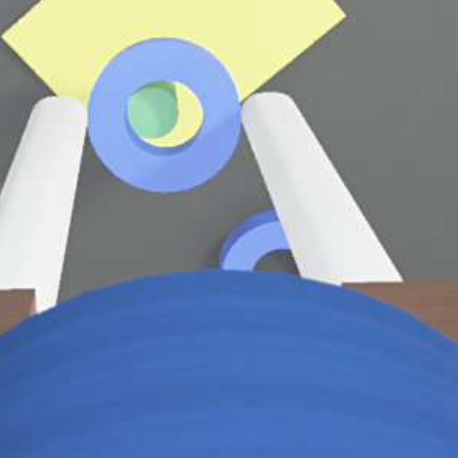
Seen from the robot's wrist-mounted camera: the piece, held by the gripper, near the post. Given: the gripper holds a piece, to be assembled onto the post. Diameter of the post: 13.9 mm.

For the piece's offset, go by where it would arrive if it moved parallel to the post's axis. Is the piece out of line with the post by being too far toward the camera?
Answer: Yes
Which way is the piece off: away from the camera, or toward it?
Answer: toward
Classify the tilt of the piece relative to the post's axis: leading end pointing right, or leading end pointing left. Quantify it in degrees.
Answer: right, 4°
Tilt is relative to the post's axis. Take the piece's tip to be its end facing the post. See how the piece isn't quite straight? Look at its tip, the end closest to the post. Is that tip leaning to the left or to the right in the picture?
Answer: Right
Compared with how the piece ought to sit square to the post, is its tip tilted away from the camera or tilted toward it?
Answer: Away from the camera
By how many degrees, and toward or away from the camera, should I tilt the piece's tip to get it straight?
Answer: 5 degrees, toward the camera.
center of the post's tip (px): (151, 113)
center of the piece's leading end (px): (165, 110)
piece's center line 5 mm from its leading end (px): (164, 115)
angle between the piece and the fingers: 6°
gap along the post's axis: 2.2 mm
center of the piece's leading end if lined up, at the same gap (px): (152, 116)
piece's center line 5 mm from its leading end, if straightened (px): (165, 116)
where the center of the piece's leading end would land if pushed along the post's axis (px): (164, 107)
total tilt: 6°
